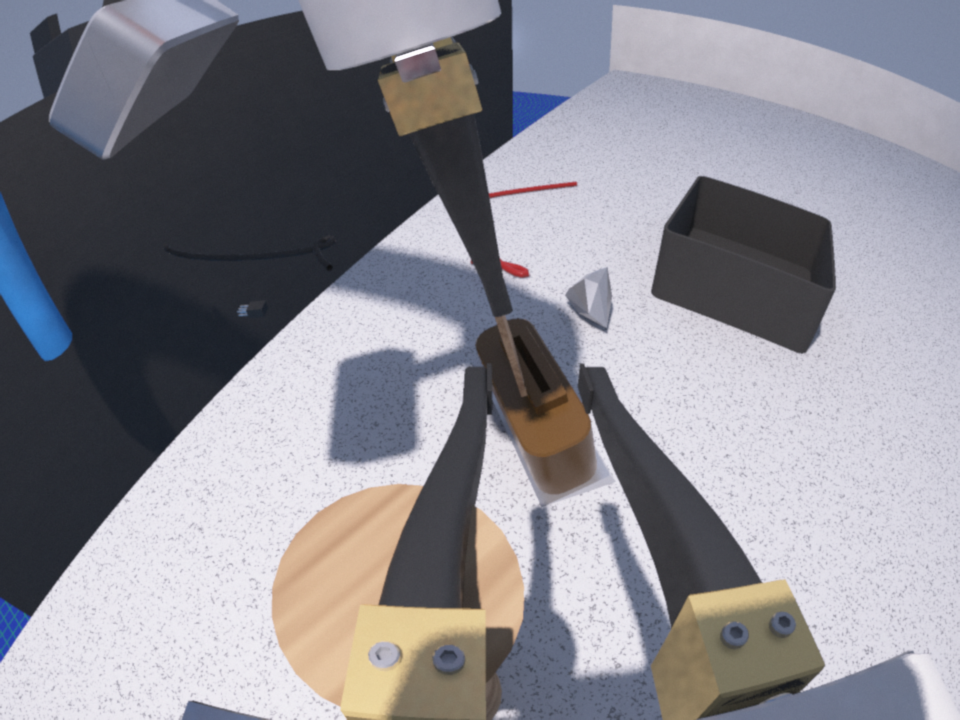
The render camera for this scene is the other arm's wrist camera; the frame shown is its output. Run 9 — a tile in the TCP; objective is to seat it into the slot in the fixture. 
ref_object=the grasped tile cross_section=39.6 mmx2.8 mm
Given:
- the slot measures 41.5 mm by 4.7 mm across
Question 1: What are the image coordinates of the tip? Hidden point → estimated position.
(516, 366)
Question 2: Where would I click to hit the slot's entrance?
(530, 362)
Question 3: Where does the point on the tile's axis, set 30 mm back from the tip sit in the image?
(502, 322)
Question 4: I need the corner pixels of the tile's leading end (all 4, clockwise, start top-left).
(507, 339), (512, 338), (527, 395), (521, 397)
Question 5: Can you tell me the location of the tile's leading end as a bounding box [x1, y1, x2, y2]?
[507, 338, 527, 397]
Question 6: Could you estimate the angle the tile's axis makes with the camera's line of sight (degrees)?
43 degrees
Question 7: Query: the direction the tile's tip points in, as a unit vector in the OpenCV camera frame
[0.26, 0.65, 0.71]
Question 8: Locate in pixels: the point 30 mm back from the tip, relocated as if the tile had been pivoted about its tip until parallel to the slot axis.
(503, 323)
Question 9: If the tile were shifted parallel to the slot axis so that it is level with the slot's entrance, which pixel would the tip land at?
(517, 367)
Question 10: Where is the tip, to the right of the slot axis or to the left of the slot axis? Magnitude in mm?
left, 6.7 mm
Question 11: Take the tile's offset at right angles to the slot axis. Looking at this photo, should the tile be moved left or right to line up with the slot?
It should be moved right.
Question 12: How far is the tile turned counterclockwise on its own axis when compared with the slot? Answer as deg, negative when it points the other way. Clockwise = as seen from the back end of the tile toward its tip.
-10
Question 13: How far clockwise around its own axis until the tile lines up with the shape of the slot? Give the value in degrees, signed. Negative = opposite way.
-10
